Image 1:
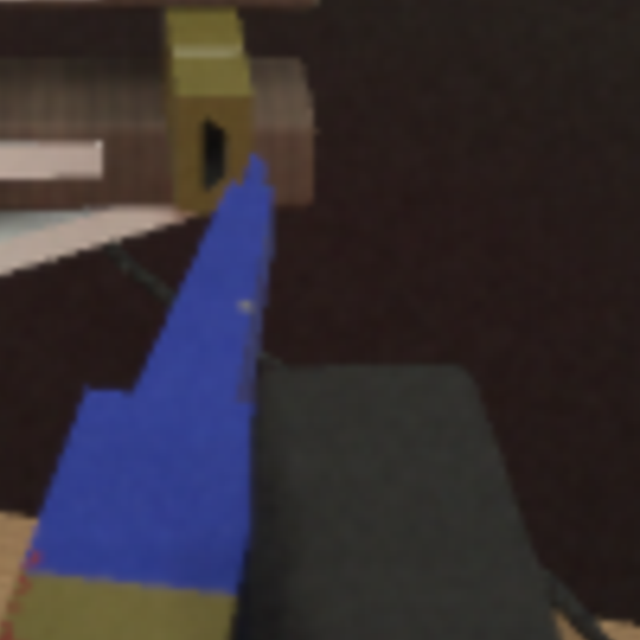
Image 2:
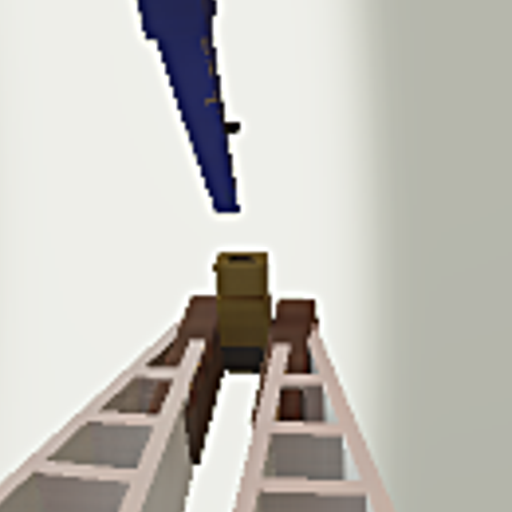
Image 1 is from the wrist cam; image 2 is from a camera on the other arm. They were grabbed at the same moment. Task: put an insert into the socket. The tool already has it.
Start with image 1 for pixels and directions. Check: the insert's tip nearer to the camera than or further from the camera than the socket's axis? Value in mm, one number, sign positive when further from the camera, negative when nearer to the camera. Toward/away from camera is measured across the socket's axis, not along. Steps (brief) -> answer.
Image 1: tip at (258, 187), socket at (213, 155)
Image 2: tip at (228, 212), socket at (240, 258)
Let g be the gap along the axis, d the offset away from image 1's camera, and s the offset to the right in image 1
s ≈ 2.6 mm
In image 1 it looks 2.4 mm out along the axis: 0.5 g + 0.87 d - 0.02 s = 2.4
In image 2 it looks 8.2 mm out along the axis: 0.88 g - 0.01 d + 0.47 s = 8.2
Solving: g = 7.9 mm, d = -1.7 mm
Final answer: -1.7
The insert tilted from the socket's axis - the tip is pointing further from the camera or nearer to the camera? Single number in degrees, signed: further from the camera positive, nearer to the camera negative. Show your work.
Tip at (258, 187)
30 mm back along its center line: (196, 421)
If it were straight, that would be at (312, 483)
The difference has a component of 69.0 px nearer to the camera
At about 16.19 px/mm, that's 69.0 / 16.19 = 4.3 mm
Its tail end leans asin(4.3 / 30) = 8° that way, so its tip points further from the camera
Final answer: 8
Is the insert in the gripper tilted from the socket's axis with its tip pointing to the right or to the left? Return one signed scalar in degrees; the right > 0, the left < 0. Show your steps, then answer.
Tip at (258, 187)
30 mm back along its center line: (196, 421)
If it were straight, that would be at (312, 483)
The difference has a component of 103.9 px to the left
At about 19.26 px/mm, that's 103.9 / 19.26 = 5.4 mm
Its tail end leans asin(5.4 / 30) = 10° that way, so its tip points to the right
Final answer: 10
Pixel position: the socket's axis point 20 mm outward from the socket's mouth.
(238, 321)
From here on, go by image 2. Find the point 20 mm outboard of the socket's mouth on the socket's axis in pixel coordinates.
(233, 154)
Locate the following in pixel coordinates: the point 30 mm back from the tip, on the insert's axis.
(191, 62)
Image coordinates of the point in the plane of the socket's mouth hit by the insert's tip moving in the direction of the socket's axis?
(231, 252)
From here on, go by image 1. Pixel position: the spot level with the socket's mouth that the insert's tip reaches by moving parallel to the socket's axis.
(248, 128)
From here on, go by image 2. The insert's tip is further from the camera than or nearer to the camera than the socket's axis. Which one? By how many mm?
Further, 2.7 mm
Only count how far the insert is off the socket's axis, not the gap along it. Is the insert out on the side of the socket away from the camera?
Yes
